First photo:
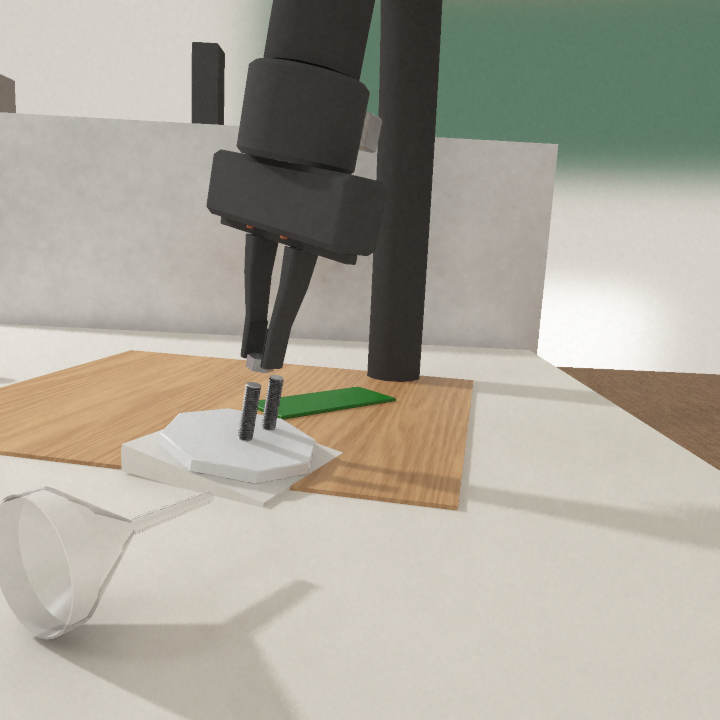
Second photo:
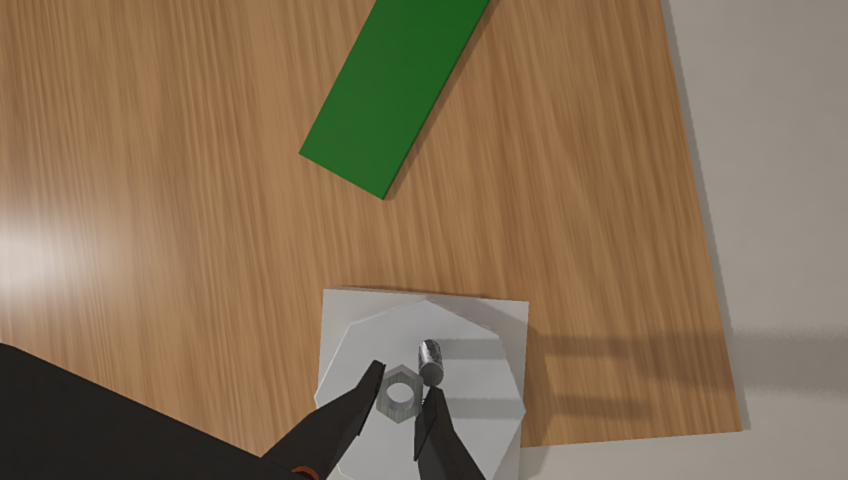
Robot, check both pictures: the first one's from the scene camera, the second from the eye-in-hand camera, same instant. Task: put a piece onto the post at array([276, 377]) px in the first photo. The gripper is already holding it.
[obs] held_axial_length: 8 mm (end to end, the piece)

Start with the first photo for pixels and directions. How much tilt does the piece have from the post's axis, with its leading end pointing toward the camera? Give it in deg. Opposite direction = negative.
0

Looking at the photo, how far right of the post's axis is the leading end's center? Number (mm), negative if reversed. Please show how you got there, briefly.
Leading end at (259, 368), post at (276, 377)
Gap along the axis ≈ 3.1 mm
Pushed straight on, it lands at (258, 373)
Its miss has a component of 18.4 px left
Scale that way ≈ 1.54 px/mm
Offset = 18.4 / 1.54 = 11.9 mm
Answer: -11.9

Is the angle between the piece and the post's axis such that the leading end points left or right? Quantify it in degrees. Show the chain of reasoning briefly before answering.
Leading end at (259, 368)
10 mm back along its center line: (262, 354)
If it were straight, that would be at (262, 354)
The difference has a component of 0.1 px right
At about 1.56 px/mm, that's 0.1 / 1.56 = 0.1 mm
Its back end leans asin(0.1 / 10) = 1° that way, so its leading end points left
Answer: left, 1 degree

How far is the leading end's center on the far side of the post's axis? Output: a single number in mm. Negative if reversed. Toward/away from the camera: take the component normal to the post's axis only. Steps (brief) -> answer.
The first photo: leading end at (259, 368), post at (276, 377)
The second photo: leading end at (400, 388), post at (431, 374)
Let g be the gap along the axis, d the offset away from the first photo's camera, and s the offset to the right in the first photo
s ≈ -12.0 mm
In the first photo it looks 3.3 mm out along the axis: 0.96 g + 0.29 d = 3.3
In the second photo it looks 4.2 mm out along the axis: 0.31 g - 0.88 d - 0.36 s = 4.2
Solving: g = 3.1 mm, d = 1.2 mm
Answer: 1.2
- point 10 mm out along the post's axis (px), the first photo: (279, 362)
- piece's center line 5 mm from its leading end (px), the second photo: (400, 393)
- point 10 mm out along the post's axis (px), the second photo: (431, 384)
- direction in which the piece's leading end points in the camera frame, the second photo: [0.01, -0.01, 1.00]
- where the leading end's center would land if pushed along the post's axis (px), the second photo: (401, 385)

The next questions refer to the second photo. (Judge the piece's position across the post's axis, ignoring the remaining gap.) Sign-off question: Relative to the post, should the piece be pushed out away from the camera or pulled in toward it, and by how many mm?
In toward the camera, 4.6 mm

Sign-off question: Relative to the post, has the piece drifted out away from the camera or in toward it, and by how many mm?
Out away from the camera, 4.6 mm
